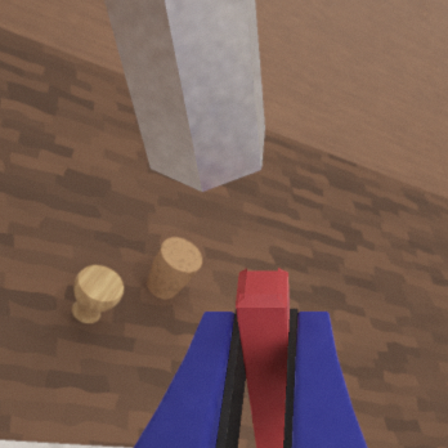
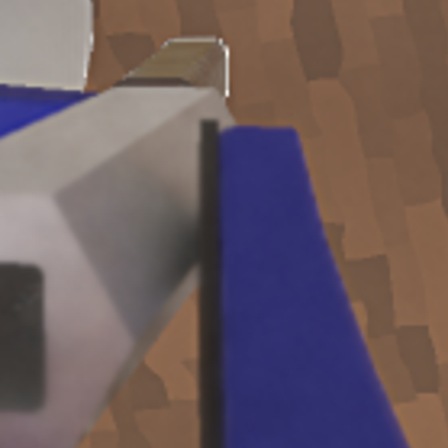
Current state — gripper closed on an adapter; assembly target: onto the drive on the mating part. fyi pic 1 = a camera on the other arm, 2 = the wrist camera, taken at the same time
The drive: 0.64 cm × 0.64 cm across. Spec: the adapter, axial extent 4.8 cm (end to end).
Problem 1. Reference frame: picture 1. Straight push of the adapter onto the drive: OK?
No. Tilt the adapter's back end 5° away from the viewer, pivoting on its leading end. Shift the adapter 4.2 mm to the right and 9.6 mm toward the viewer. Then push it straight on.
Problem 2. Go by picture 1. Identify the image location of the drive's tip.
(261, 282)
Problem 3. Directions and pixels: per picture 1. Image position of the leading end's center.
(209, 149)
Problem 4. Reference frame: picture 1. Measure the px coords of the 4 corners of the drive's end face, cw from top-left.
(242, 267), (283, 267), (281, 298), (239, 298)
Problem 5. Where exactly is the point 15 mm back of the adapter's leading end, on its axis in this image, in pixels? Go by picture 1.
(189, 30)
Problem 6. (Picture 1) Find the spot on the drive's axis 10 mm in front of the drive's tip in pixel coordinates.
(255, 221)
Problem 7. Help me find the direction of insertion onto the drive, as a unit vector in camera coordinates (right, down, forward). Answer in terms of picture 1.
[0.00, 0.65, 0.76]
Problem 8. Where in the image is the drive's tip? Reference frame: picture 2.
(75, 217)
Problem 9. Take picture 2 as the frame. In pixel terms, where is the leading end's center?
(166, 172)
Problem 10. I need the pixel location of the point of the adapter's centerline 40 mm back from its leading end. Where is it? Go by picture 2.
(18, 296)
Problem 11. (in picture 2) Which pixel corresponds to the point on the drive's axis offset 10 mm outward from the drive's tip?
(56, 240)
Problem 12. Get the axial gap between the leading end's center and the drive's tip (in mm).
13.4 mm
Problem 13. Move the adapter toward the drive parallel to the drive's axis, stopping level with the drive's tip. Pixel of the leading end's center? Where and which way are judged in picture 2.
(181, 148)
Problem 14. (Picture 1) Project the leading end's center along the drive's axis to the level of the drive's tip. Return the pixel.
(222, 234)
